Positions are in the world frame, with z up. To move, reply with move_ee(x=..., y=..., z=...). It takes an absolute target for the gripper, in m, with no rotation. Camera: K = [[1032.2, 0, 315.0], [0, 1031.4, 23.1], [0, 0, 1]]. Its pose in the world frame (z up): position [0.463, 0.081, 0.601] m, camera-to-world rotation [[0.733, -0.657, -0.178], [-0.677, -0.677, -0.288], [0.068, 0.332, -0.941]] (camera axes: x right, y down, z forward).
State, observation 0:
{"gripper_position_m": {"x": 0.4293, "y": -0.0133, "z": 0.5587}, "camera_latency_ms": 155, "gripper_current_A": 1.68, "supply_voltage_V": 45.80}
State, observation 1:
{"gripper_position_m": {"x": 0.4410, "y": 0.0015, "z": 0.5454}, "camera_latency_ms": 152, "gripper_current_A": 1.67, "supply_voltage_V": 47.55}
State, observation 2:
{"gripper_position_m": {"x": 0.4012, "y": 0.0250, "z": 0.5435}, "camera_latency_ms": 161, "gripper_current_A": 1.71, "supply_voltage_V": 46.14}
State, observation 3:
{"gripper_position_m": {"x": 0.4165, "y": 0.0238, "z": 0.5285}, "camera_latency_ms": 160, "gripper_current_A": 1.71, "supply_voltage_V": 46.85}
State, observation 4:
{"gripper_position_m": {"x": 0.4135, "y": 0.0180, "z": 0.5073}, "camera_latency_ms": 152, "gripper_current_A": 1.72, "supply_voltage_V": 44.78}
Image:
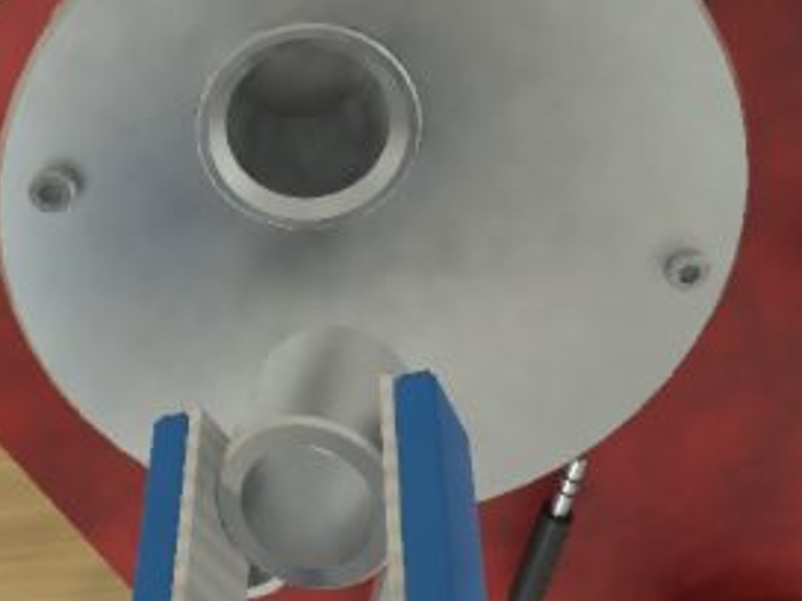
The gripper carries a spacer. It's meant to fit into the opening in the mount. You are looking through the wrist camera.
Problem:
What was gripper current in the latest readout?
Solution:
1.72 A
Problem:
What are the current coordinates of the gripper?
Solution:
{"x": 0.4135, "y": 0.0180, "z": 0.5073}
